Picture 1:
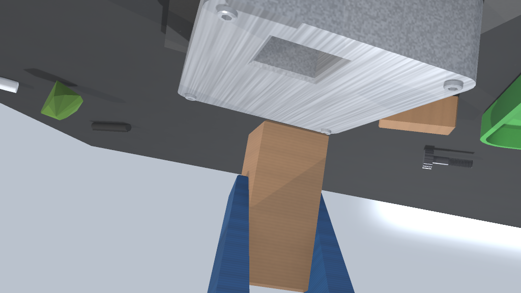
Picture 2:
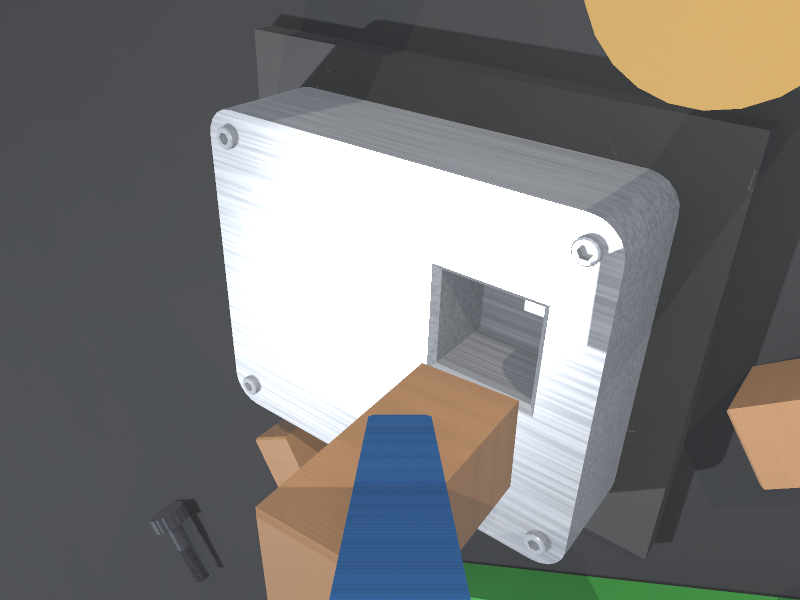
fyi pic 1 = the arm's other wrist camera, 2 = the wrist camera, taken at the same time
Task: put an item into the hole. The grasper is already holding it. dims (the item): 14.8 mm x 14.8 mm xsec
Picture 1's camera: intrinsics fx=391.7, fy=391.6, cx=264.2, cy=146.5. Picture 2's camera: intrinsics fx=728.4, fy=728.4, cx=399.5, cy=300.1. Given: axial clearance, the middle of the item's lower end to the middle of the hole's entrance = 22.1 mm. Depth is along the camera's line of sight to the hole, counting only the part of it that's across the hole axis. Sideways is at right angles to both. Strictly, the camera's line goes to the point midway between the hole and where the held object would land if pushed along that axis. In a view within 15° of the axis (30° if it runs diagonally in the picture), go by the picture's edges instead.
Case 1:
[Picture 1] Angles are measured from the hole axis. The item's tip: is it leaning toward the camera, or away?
away
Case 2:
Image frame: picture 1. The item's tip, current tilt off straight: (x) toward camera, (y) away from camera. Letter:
y
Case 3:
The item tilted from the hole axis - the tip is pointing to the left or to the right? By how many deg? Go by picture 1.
left, 0.8°
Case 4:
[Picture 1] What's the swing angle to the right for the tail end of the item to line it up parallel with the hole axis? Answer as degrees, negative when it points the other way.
-0.8
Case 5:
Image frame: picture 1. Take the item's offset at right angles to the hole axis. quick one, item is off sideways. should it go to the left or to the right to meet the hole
to the left
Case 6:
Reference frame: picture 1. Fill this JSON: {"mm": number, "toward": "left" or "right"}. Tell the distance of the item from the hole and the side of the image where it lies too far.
{"mm": 0.9, "toward": "right"}
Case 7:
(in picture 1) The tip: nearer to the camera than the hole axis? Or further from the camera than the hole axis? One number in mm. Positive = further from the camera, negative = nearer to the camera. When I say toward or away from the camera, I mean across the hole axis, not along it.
-11.2
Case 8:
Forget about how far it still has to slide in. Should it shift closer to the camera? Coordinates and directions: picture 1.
No
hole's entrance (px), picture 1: [295, 62]
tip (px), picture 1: [286, 133]
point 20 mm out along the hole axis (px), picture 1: [283, 133]
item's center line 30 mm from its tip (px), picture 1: [265, 265]
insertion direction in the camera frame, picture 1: [0.18, -0.97, 0.17]
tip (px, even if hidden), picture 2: [468, 422]
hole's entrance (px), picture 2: [482, 340]
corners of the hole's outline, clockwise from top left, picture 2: [438, 271], [541, 310], [527, 408], [432, 365]
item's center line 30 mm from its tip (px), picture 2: [330, 568]
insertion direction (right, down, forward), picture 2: [0.60, -0.40, 0.69]
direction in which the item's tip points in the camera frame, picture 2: [0.57, -0.41, 0.71]
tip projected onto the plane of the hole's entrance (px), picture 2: [542, 351]
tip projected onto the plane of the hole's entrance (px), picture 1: [302, 45]
